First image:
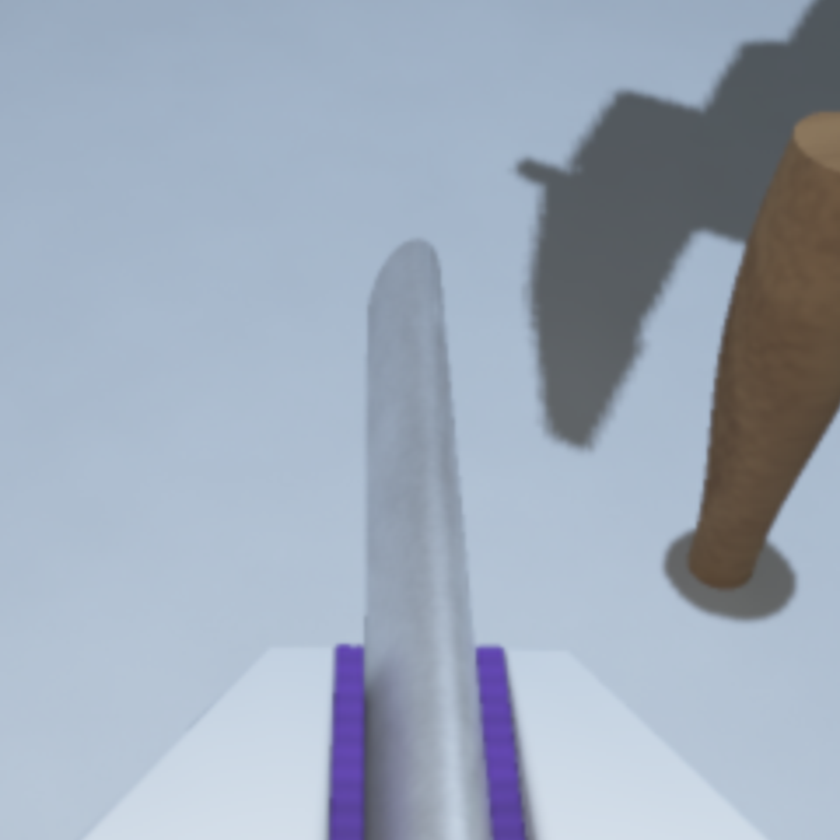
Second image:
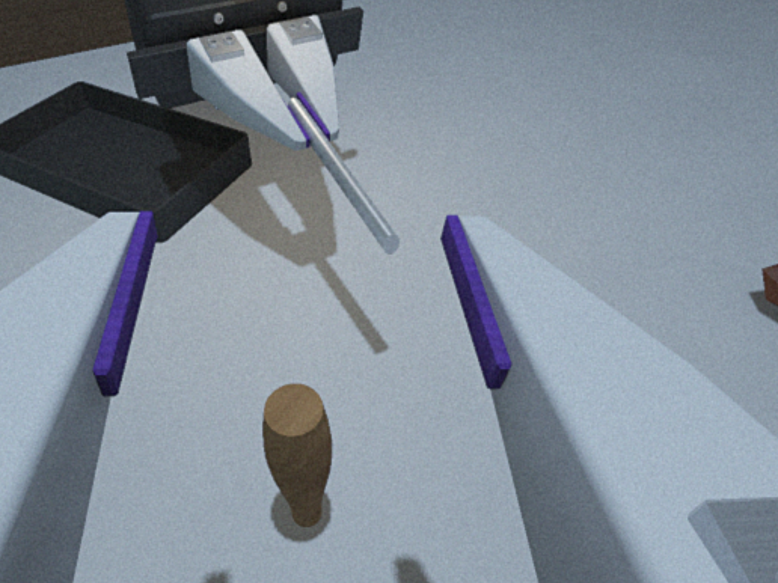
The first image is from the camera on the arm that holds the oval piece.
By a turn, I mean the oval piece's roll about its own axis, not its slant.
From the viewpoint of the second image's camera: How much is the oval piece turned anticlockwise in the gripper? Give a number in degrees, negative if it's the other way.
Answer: +16
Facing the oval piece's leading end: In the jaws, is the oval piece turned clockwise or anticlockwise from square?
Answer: anticlockwise
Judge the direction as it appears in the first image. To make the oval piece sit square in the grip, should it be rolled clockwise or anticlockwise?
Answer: anticlockwise
